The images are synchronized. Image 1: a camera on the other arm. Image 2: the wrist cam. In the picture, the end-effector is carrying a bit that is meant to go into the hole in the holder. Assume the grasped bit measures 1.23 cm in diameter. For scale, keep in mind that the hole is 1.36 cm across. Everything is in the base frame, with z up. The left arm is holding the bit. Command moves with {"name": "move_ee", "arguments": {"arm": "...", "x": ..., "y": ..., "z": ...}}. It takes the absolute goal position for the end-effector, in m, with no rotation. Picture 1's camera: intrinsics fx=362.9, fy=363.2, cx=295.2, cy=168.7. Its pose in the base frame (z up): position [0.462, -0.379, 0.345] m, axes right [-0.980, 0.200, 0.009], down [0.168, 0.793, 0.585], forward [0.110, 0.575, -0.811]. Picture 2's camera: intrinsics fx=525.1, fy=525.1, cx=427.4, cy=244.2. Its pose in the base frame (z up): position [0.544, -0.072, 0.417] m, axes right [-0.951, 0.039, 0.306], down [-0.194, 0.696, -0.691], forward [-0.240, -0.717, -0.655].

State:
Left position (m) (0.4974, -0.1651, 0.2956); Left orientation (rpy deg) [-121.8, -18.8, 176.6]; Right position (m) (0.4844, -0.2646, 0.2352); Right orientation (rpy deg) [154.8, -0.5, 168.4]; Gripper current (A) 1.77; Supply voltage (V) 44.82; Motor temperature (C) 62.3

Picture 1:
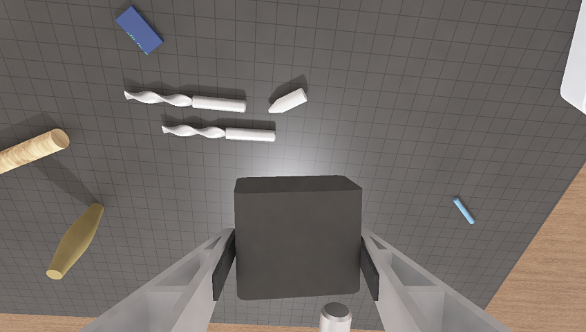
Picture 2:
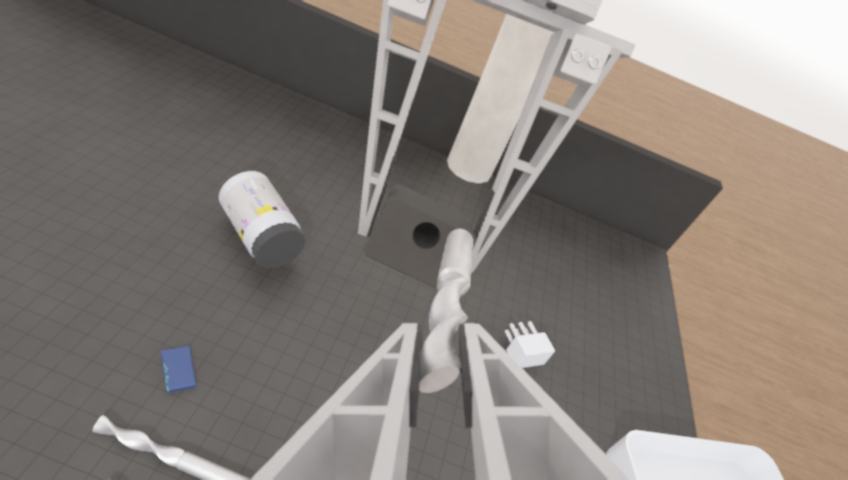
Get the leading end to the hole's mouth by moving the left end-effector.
{"name": "move_ee", "arguments": {"arm": "left", "x": 0.5112, "y": -0.1729, "z": 0.2878}}
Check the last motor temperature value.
62.3 C
